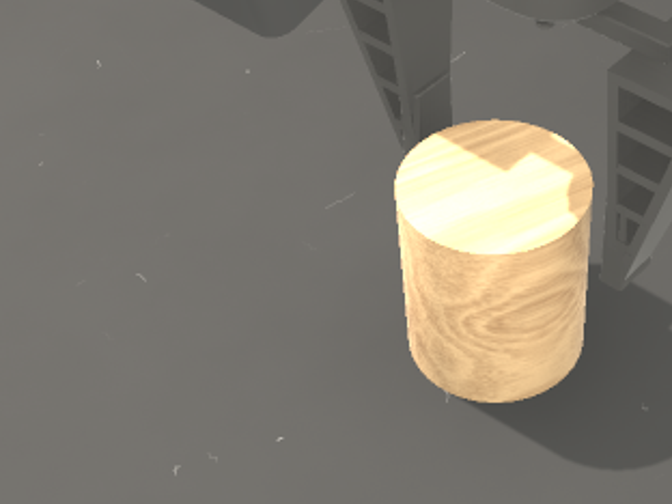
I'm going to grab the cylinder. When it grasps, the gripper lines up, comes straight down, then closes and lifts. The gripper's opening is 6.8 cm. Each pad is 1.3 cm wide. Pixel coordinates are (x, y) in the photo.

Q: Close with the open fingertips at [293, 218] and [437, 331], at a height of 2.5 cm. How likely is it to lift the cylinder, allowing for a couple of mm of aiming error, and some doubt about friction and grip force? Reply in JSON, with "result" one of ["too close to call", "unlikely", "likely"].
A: {"result": "unlikely"}
